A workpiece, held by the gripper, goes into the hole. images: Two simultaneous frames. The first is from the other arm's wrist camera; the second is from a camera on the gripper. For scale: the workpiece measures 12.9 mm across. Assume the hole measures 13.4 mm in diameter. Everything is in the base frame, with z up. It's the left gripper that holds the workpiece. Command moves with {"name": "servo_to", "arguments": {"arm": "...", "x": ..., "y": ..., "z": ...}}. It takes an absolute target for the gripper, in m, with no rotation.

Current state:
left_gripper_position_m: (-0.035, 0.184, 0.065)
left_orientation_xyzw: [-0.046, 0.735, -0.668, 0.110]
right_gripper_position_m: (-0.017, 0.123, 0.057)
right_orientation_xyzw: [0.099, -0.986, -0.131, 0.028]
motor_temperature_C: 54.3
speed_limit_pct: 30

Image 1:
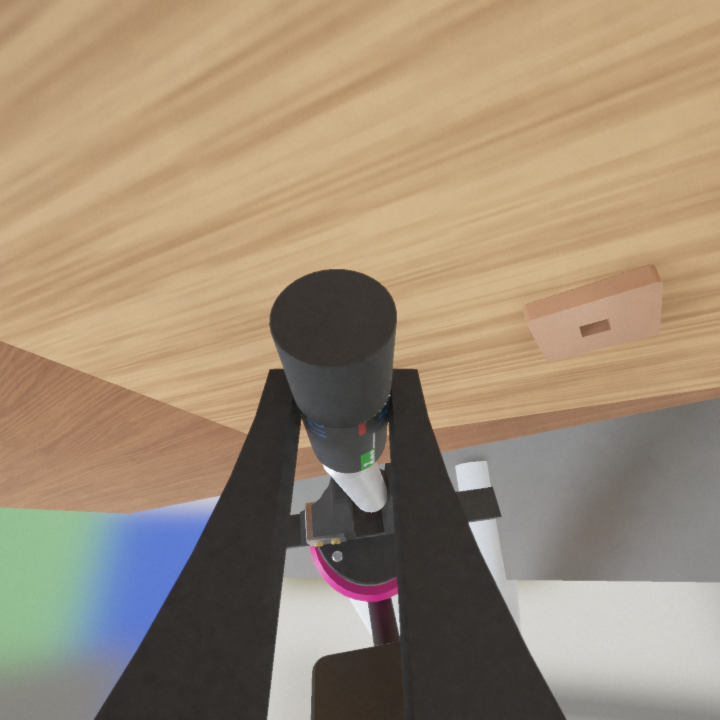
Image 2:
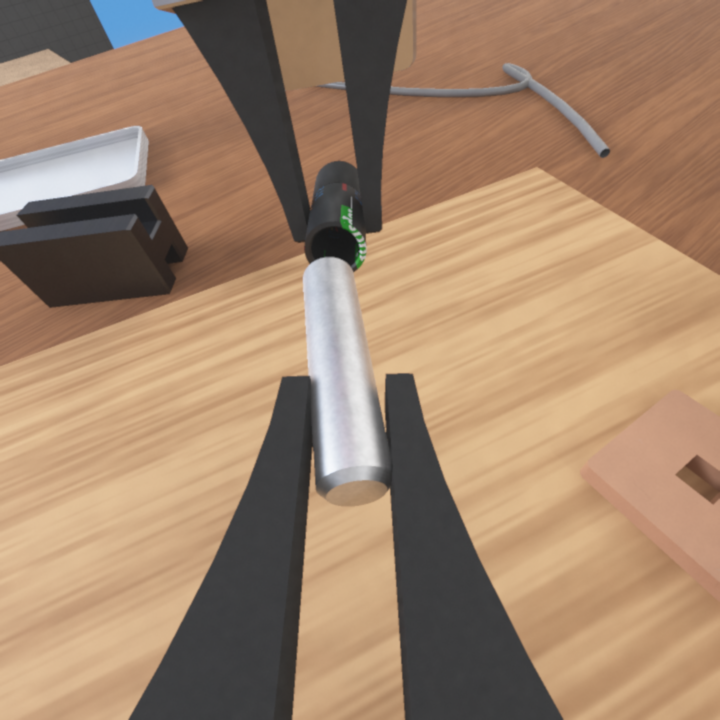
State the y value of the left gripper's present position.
0.184
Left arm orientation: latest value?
[-0.046, 0.735, -0.668, 0.110]
